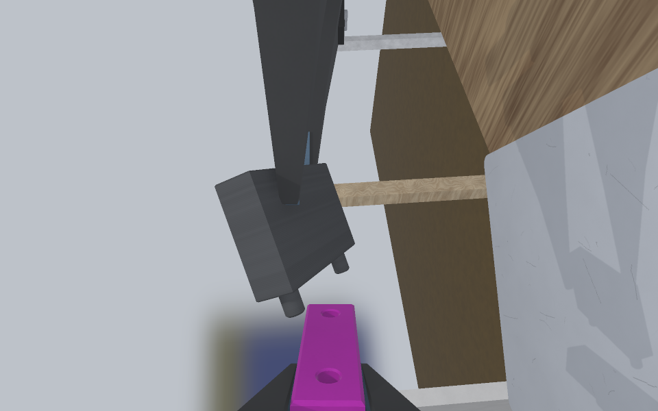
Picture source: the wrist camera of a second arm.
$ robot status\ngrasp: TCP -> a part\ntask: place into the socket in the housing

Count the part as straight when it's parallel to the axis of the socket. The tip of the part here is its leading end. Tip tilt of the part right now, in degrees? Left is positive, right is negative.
-20°

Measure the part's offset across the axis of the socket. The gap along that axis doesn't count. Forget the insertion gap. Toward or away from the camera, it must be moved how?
Toward the camera

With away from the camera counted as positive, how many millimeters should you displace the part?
-1.3 mm

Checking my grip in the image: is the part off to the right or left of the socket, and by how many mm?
Left, 2.4 mm

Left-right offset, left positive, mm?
2.4 mm

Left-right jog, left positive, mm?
-2.4 mm

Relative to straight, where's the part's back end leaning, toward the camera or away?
It's leaning away from the camera.

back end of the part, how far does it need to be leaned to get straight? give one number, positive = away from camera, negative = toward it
-9°

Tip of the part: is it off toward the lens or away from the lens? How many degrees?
Toward the lens, 9°
